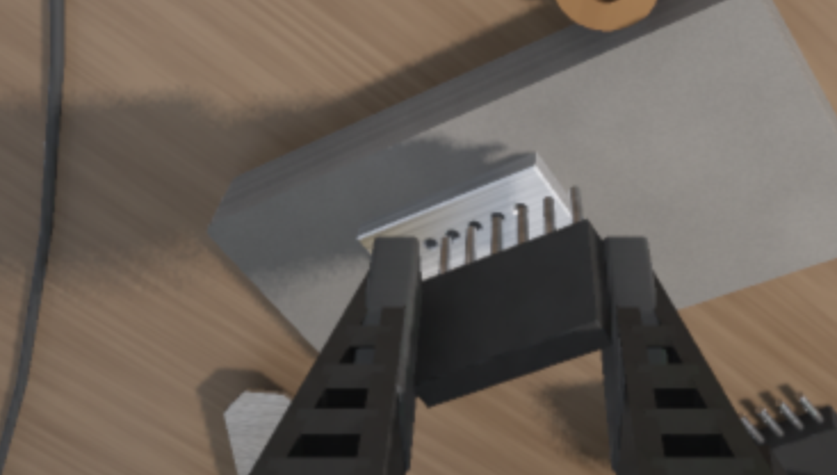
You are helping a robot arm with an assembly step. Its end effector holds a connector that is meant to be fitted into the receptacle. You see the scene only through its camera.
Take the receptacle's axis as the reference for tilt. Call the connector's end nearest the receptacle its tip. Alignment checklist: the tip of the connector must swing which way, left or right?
right

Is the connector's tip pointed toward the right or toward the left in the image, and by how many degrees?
Toward the left, 5.7°

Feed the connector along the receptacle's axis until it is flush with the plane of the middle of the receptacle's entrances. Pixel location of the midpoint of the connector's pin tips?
[514, 180]

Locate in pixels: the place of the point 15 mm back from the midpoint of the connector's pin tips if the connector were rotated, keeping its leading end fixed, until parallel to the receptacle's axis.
[500, 283]

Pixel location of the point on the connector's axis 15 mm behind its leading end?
[509, 286]

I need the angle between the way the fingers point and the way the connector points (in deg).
0.0

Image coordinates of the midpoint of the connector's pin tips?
[509, 215]

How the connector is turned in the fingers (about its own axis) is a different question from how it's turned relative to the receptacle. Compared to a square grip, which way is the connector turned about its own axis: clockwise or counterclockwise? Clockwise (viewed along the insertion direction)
counterclockwise

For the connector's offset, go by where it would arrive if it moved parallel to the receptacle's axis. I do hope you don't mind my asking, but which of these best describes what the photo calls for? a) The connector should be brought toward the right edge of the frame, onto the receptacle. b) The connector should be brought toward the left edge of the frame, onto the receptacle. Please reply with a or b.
b

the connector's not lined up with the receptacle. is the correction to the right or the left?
to the left

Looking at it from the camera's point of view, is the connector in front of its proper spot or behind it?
front

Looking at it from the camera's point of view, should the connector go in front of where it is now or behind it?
behind
